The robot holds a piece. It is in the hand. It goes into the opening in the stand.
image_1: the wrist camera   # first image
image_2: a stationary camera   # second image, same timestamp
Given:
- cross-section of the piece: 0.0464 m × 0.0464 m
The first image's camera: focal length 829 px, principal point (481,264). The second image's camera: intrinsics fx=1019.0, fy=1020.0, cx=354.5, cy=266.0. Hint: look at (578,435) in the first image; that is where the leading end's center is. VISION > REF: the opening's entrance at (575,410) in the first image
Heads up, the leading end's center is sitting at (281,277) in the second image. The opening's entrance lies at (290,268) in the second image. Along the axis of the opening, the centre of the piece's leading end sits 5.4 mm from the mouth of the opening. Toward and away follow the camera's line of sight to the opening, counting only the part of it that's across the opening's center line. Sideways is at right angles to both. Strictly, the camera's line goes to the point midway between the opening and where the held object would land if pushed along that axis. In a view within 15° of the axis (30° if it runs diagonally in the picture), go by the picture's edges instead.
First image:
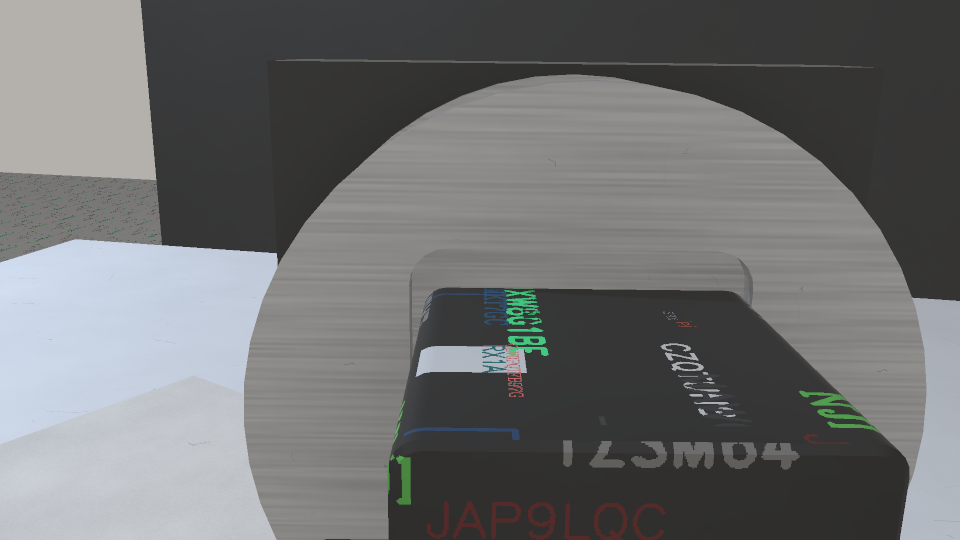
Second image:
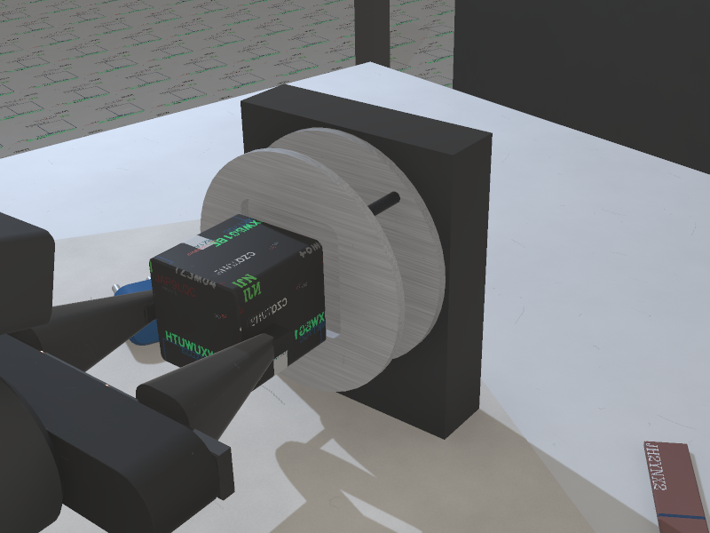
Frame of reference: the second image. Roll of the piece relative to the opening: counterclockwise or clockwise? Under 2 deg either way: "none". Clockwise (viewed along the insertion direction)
none
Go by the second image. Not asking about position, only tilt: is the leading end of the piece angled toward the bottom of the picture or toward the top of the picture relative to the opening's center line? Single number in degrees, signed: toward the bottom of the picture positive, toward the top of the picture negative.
0
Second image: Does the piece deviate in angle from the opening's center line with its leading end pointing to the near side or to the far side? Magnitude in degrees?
0 deg
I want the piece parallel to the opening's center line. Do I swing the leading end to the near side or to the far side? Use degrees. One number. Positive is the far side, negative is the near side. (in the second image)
0
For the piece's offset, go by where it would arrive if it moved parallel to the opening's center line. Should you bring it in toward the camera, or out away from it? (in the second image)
In toward the camera
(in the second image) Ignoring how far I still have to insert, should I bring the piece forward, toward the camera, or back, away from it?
I should bring it forward.
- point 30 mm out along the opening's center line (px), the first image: (601,514)
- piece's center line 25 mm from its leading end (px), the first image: (601,528)
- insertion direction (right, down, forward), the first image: [0.01, -0.25, 0.97]
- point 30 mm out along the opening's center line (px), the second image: (239,298)
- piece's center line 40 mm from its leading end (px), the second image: (212,318)
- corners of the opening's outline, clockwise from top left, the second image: (239,196), (337,227), (341,342), (248,304)
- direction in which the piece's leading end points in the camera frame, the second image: [0.61, -0.39, 0.69]
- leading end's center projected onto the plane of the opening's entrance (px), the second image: (290,271)
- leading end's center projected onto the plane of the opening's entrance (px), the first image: (575,419)
